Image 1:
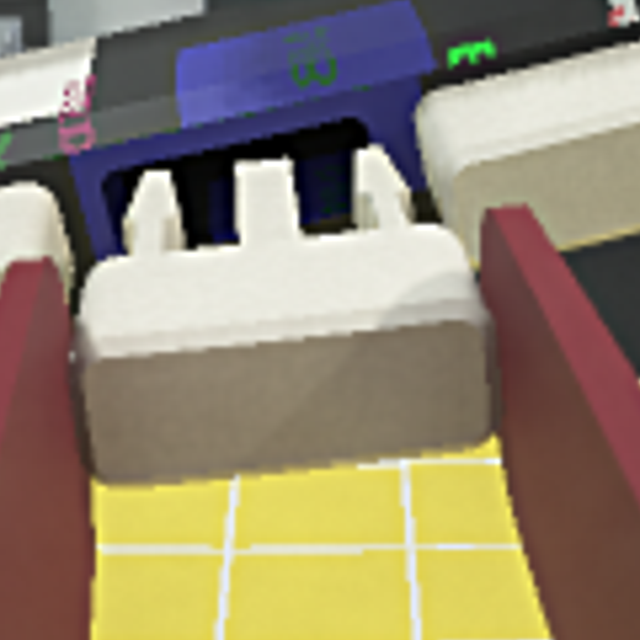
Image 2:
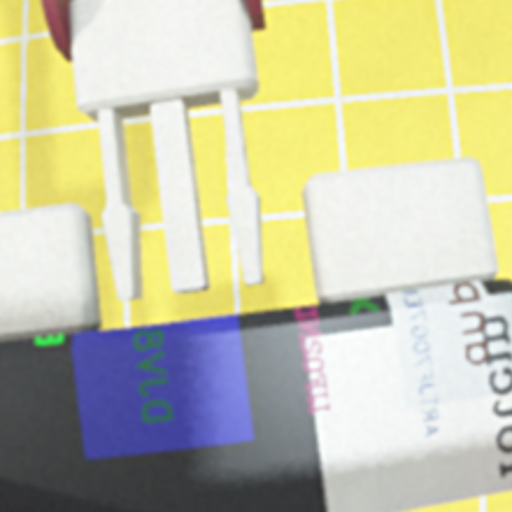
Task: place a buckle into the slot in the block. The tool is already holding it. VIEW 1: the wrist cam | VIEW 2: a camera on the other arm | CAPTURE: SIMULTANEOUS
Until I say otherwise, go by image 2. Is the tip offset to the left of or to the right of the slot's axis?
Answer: left
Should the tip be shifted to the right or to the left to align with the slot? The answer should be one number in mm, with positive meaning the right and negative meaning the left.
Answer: +2
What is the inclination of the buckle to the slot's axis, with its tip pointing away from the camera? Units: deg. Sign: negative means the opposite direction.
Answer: +4
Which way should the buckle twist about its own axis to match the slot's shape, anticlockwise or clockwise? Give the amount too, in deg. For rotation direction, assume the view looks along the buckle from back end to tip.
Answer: anticlockwise, 7°
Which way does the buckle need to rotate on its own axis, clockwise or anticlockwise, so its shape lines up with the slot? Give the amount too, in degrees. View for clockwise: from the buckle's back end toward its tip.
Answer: anticlockwise, 7°
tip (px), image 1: (266, 201)
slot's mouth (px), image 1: (242, 190)
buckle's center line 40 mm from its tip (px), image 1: (284, 375)
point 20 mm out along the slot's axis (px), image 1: (249, 277)
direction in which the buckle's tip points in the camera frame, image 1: [-0.05, -0.09, 0.99]
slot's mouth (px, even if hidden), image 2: (210, 319)
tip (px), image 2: (192, 291)
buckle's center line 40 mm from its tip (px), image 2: (160, 19)
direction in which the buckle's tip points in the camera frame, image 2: [0.13, 0.99, -0.08]
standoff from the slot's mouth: 4 mm
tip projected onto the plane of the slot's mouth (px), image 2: (196, 321)
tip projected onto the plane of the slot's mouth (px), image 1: (264, 184)
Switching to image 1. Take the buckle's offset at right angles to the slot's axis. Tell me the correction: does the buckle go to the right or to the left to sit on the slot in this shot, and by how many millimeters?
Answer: To the left, 2 millimeters
